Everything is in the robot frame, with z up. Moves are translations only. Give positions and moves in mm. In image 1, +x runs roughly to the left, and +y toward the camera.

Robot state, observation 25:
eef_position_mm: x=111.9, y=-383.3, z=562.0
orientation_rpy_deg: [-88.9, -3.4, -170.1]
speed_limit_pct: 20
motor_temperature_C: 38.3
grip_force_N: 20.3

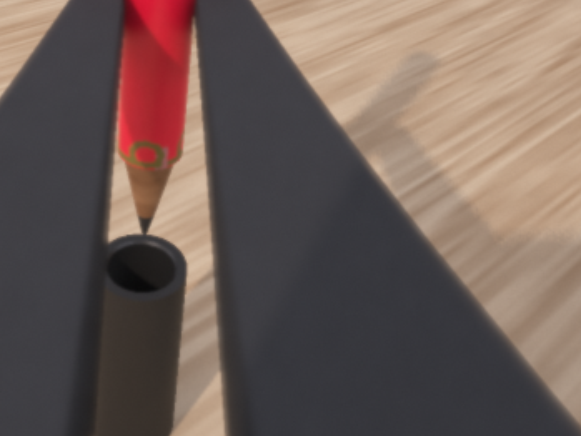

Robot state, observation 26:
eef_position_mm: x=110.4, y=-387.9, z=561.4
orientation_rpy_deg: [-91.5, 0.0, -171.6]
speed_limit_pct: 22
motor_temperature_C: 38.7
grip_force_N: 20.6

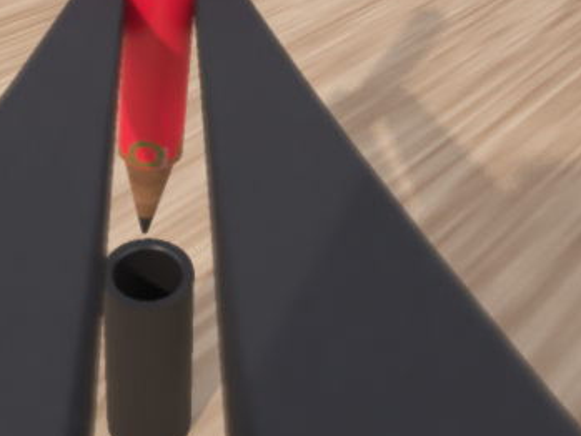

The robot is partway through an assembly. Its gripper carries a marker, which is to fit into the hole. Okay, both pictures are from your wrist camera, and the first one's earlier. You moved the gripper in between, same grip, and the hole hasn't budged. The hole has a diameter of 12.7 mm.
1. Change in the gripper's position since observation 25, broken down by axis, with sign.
x=-1.5, y=-4.6, z=-0.6

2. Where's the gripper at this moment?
x=110.4, y=-387.9, z=561.4
